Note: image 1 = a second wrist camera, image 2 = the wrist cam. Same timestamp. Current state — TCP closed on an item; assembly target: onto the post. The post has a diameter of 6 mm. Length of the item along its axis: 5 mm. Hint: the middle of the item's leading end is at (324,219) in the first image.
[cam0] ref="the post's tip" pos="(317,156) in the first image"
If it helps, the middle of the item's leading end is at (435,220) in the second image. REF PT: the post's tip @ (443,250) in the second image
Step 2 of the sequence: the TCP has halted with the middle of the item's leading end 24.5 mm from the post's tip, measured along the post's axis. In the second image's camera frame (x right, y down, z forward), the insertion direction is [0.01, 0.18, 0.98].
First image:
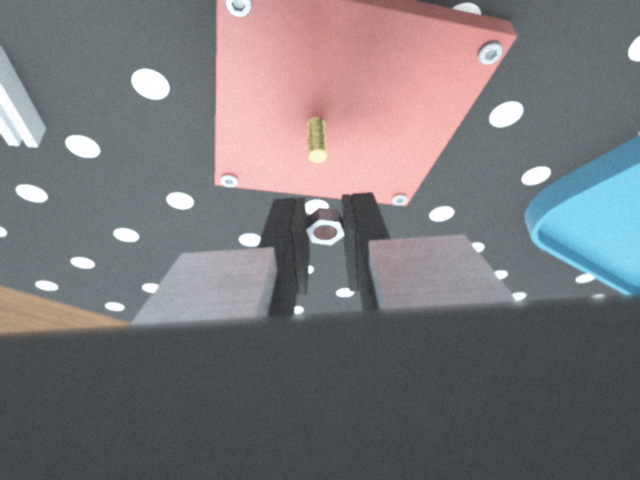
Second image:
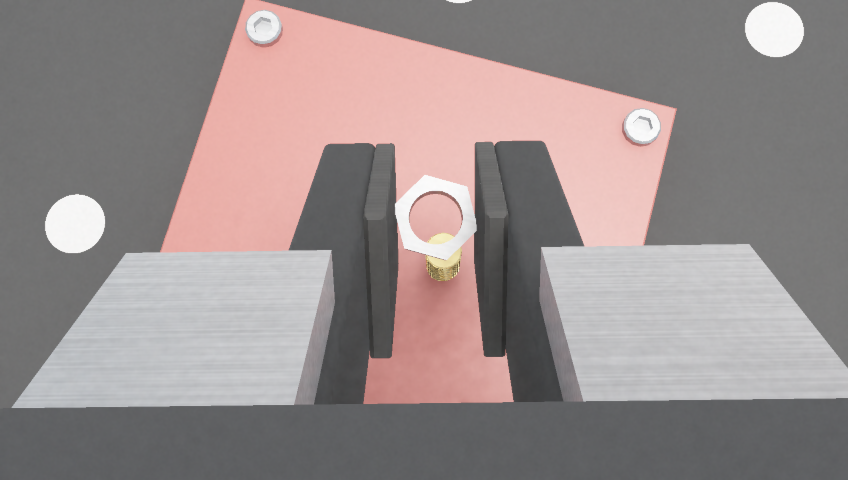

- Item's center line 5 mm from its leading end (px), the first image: (325,232)
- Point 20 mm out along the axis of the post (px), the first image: (319,207)
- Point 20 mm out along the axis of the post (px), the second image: (444,225)
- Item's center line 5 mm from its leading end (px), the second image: (435,217)
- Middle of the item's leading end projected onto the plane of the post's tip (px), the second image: (435,251)
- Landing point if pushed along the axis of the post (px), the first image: (321,156)
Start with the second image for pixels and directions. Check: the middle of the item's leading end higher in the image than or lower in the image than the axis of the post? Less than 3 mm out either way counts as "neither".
neither
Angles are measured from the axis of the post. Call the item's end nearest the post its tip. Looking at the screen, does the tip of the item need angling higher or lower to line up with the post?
Lower
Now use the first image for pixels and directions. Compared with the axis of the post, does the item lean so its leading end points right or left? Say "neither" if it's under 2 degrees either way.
neither
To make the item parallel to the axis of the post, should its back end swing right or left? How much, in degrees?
1 degree right
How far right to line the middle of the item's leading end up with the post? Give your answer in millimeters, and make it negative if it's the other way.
-1.3
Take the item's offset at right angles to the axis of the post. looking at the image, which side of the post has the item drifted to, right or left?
right
